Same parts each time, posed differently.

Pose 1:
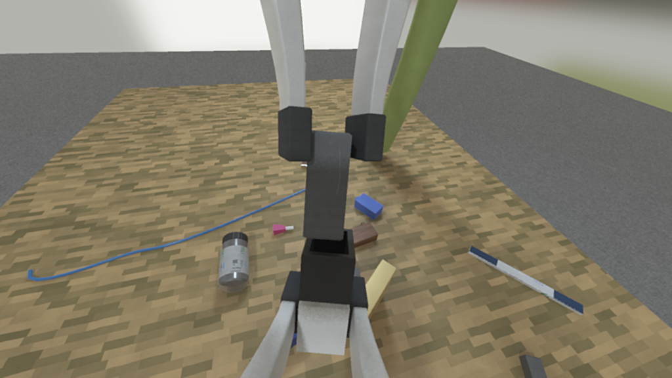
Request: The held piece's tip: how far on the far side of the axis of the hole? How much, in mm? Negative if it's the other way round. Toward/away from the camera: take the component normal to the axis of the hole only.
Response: -0.7
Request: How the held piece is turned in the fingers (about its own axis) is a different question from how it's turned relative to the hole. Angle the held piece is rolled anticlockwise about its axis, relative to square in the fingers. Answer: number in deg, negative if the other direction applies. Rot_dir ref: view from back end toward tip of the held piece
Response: -23
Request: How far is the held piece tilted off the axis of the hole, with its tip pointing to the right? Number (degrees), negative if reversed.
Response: 1
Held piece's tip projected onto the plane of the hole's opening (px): [323, 240]

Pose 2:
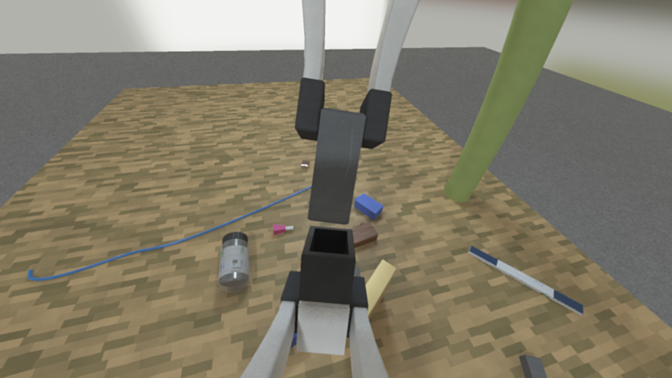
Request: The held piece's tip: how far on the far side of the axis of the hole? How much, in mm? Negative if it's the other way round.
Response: -1.5
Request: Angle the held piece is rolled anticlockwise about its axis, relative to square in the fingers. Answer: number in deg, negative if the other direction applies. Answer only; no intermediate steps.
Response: 0
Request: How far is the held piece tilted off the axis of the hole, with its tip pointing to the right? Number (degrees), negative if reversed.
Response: -3
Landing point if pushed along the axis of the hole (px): [325, 241]

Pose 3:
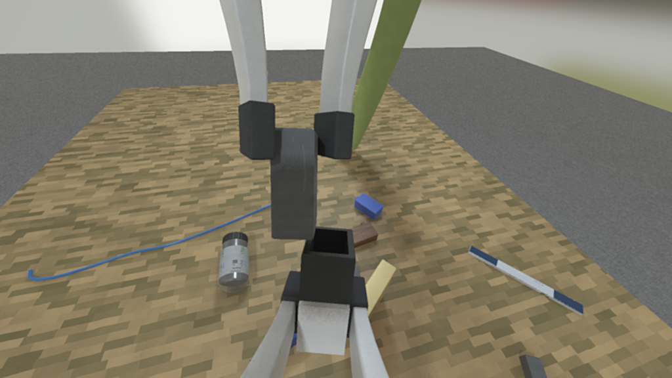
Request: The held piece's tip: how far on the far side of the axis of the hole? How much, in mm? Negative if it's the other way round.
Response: -2.1
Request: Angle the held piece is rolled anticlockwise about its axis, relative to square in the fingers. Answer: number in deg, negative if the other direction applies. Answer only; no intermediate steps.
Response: -29
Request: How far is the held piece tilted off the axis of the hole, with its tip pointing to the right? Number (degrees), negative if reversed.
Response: 3
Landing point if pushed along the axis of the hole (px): [296, 241]

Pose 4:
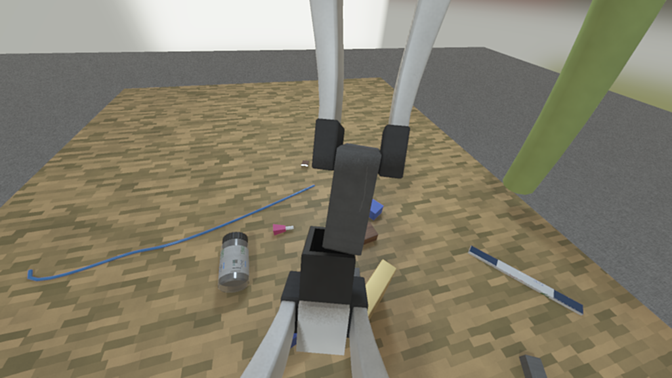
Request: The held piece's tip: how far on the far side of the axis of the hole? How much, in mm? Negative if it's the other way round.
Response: -0.6
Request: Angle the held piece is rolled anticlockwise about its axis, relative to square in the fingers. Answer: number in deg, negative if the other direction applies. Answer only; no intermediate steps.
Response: 0
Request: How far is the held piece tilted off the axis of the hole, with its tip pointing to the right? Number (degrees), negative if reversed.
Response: -3
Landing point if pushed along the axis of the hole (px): [344, 242]

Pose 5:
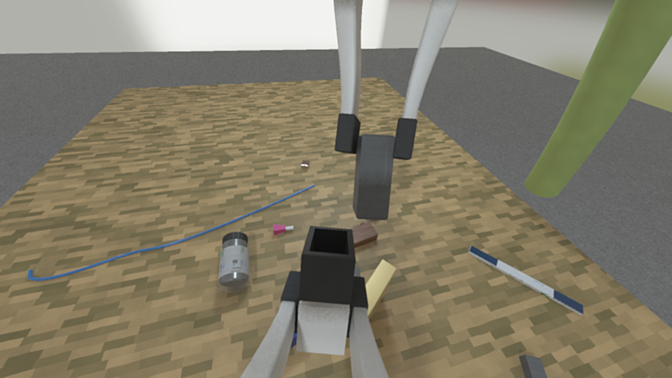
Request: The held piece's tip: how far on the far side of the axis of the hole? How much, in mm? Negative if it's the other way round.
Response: 19.8
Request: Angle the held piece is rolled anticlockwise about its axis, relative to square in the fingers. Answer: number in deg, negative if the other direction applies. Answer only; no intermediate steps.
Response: 15
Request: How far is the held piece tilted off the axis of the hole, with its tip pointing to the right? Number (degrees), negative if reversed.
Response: 2
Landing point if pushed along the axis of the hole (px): [367, 222]

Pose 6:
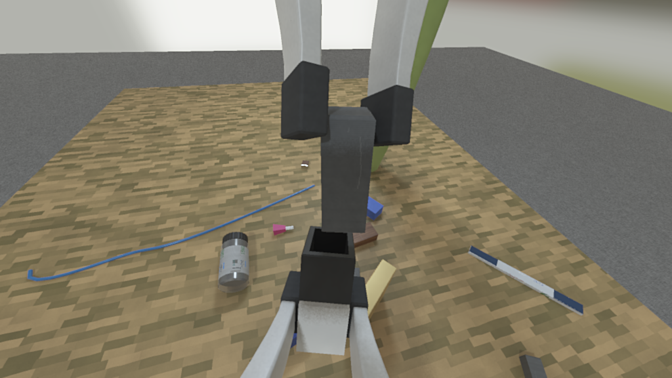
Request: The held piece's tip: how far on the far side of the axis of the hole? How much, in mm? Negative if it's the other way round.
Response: -4.6
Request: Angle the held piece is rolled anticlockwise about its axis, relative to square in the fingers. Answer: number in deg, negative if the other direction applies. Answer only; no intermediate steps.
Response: -27
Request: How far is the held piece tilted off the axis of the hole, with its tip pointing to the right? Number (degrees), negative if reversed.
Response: 3
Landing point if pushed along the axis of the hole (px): [340, 247]
